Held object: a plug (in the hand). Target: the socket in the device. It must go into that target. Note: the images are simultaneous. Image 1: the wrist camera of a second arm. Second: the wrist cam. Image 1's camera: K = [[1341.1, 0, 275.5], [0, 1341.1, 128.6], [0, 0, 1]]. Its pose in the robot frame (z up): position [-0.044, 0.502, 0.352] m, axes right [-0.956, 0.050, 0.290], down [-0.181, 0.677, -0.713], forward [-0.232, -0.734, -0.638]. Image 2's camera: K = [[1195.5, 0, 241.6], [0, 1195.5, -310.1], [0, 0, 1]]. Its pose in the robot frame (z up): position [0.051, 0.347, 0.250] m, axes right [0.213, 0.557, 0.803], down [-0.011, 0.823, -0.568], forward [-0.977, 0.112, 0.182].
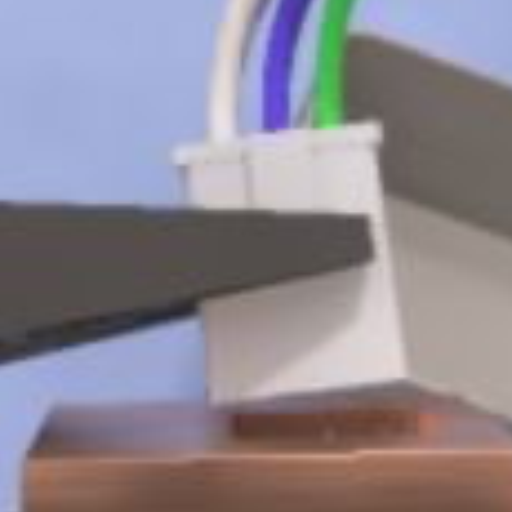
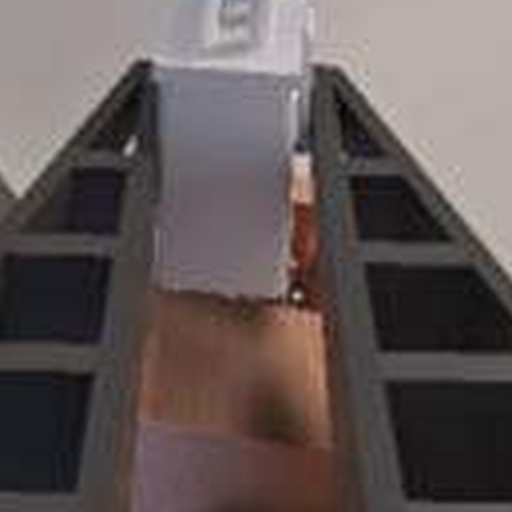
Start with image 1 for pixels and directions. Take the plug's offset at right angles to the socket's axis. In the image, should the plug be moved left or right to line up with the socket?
Right
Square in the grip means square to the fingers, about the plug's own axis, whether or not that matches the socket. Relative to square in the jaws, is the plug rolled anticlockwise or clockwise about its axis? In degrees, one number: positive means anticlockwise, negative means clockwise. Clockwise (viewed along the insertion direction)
-5
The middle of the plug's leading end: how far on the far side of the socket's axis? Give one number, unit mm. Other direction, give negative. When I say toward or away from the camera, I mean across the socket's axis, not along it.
5
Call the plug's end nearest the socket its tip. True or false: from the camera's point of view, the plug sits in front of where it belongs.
False
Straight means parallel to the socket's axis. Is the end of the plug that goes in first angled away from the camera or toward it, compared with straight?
toward
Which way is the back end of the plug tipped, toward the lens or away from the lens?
Away from the lens
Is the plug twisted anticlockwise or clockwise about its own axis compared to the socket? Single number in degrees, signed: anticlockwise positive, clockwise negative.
-5
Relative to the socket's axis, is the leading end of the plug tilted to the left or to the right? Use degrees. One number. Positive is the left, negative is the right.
-7
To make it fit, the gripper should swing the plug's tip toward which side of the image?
Left
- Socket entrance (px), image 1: [331, 423]
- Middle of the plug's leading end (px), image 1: [308, 393]
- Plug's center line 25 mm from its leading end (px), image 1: [280, 169]
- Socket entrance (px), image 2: [271, 247]
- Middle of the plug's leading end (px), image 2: [228, 230]
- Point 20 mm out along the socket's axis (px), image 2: [305, 91]
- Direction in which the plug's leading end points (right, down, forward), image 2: [-0.03, 0.97, 0.23]
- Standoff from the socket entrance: 2 mm
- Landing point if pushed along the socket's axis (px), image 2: [224, 247]
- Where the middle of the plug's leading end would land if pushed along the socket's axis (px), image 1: [308, 414]
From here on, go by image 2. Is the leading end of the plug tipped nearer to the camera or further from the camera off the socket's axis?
Further
